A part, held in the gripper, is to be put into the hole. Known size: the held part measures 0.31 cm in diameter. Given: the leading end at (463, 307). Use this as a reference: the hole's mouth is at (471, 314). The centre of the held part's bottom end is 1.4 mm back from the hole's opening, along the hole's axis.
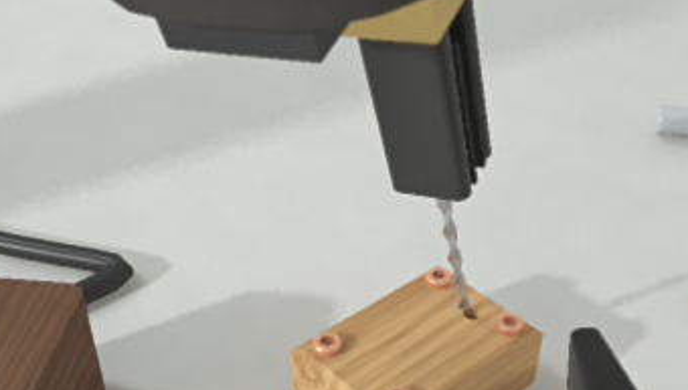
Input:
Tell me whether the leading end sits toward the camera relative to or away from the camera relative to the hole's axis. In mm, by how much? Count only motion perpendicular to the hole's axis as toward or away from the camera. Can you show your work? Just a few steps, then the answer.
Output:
Leading end at (463, 307), hole at (471, 314)
Gap along the axis ≈ 1.4 mm
Pushed straight in, it lands at (462, 312)
Its miss has a component of 0.7 px away from the camera
Scale that way ≈ 2.9 px/mm
Offset = 0.7 / 2.9 = 0.2 mm
Answer: away, 0.2 mm
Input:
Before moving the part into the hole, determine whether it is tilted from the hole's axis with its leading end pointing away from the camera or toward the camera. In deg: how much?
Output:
away, 11 degrees
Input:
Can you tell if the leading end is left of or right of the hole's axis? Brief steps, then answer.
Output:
Leading end at (463, 307), hole at (471, 314)
Gap along the axis ≈ 1.4 mm
Pushed straight in, it lands at (462, 312)
Its miss has a component of 9.0 px left
Scale that way ≈ 4.5 px/mm
Offset = 9.0 / 4.5 = 2.0 mm
Answer: left
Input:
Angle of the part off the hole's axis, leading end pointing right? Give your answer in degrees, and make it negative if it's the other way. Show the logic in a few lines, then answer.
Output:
Leading end at (463, 307)
30 mm back along its center line: (445, 210)
If it were straight, that would be at (476, 194)
The difference has a component of 28.6 px left
At about 5.03 px/mm, that's 28.6 / 5.03 = 5.7 mm
Its back end leans asin(5.7 / 30) = 11° that way, so its leading end points right
Answer: 11
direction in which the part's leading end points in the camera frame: [0.19, 0.64, 0.74]
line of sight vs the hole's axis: 50 degrees
